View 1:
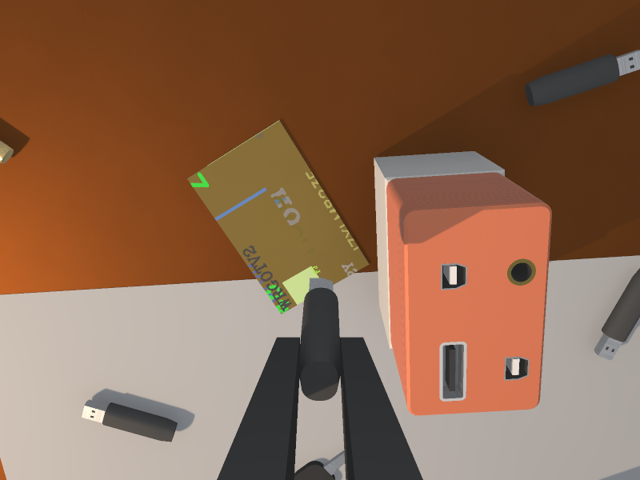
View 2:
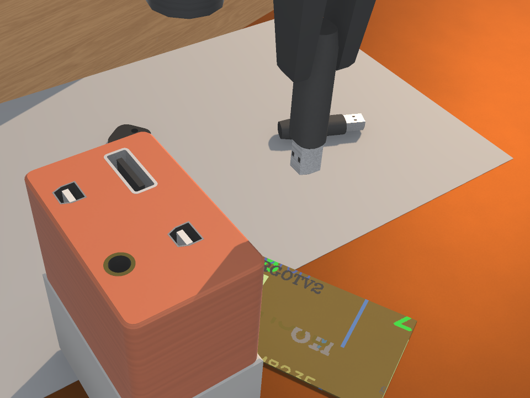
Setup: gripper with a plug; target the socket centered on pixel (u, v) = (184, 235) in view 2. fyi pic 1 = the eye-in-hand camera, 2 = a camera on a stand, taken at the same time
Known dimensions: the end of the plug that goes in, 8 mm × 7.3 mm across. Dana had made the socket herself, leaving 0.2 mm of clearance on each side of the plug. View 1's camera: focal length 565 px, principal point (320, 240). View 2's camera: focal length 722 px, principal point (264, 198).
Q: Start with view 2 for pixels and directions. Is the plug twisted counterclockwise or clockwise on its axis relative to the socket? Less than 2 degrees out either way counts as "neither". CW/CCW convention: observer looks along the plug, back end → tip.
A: Clockwise
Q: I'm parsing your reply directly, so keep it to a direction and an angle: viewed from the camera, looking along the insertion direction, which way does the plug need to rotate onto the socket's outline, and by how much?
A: counterclockwise 4°
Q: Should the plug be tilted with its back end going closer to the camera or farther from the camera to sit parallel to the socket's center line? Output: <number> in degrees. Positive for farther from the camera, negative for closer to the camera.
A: -2
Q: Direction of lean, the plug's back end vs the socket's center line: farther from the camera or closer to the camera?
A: Farther
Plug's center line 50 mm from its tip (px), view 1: (319, 379)
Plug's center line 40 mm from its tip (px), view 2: (316, 60)
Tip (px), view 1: (321, 289)
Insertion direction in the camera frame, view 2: [-0.05, 0.73, 0.68]
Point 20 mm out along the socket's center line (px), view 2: (183, 187)
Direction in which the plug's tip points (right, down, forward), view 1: [0.01, -0.33, 0.94]
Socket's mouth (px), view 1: (453, 276)
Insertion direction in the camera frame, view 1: [0.00, -0.31, 0.95]
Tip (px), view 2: (303, 167)
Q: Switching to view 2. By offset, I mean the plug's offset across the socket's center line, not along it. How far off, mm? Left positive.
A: -36.9 mm
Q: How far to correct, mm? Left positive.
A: 36.9 mm
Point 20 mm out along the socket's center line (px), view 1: (469, 301)
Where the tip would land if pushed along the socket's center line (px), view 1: (321, 277)
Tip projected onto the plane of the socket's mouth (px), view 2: (301, 189)
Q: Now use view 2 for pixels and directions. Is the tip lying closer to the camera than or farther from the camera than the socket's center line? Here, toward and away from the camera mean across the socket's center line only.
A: Farther
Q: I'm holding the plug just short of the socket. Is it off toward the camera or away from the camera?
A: It's off away from the camera.
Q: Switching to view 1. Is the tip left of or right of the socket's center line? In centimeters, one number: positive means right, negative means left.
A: -4.20
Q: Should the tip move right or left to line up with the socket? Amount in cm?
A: Right, 4.20 cm
